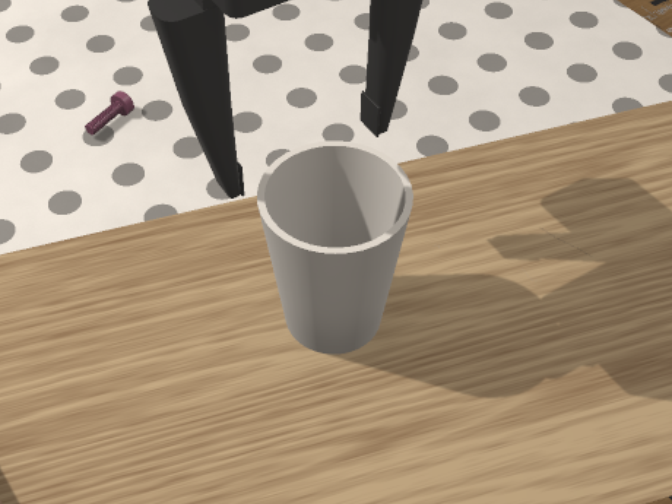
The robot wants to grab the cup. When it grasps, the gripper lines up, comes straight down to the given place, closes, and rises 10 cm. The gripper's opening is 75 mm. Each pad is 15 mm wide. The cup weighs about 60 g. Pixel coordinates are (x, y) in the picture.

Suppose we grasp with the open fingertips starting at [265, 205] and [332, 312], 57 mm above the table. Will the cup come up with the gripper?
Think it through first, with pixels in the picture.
Way in: clear.
The fingers overlap it by 35 mm from their tips.
Width at the pads: 62 mm
Once gripped, the pads press on it about 20° from head-on.
Weight: about 60 g
Center of mass: [333, 261], 20 mm horizontally from the middle of where it's gripped
The pads can hold that.
Answer: Yes.
